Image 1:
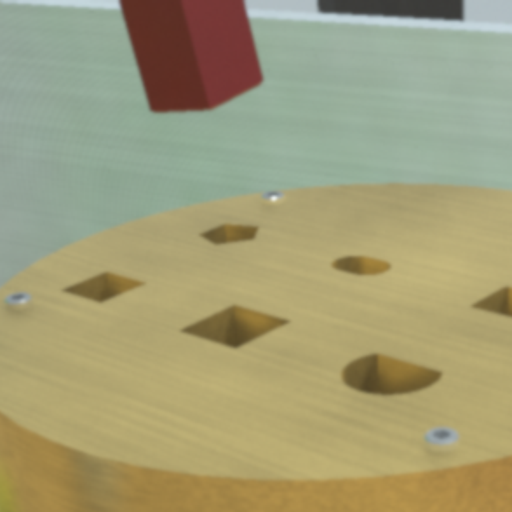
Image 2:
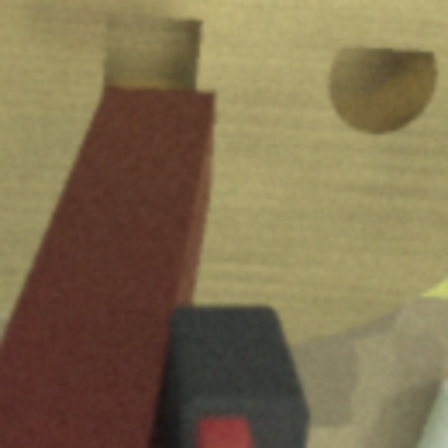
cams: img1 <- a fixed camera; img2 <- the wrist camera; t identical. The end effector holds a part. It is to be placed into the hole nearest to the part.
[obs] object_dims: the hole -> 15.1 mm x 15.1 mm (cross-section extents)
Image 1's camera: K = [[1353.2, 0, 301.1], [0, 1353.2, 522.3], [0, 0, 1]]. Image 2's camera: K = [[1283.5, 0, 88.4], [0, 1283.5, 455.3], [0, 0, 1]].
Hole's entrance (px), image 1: [235, 325]
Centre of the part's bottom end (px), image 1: [207, 99]
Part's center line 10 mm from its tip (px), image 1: [192, 40]
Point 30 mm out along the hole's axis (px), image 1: [219, 168]
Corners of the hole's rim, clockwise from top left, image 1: [178, 330], [234, 304], [291, 321], [235, 348]
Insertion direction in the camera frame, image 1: [0.07, 0.85, 0.51]
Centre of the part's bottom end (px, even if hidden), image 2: [159, 140]
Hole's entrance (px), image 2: [151, 65]
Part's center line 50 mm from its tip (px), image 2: [110, 318]
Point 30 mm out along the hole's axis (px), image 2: [159, 112]
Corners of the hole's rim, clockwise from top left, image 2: [107, 13], [202, 20], [193, 115], [101, 110]
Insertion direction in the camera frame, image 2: [0.00, -0.49, 0.87]
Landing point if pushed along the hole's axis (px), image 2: [147, 69]
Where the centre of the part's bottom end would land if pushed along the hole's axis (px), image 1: [230, 326]
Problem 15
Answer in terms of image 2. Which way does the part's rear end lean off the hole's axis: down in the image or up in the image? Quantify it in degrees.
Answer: Down, 5°
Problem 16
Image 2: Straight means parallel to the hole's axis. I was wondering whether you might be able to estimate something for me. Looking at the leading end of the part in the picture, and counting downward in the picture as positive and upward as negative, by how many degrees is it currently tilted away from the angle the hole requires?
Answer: -5°
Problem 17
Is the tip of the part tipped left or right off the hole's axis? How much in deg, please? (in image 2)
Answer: Right, 8°
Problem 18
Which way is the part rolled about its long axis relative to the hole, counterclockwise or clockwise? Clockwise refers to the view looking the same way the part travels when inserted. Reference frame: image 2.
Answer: Counterclockwise
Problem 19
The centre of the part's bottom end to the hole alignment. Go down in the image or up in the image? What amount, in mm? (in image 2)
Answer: Up, 1 mm
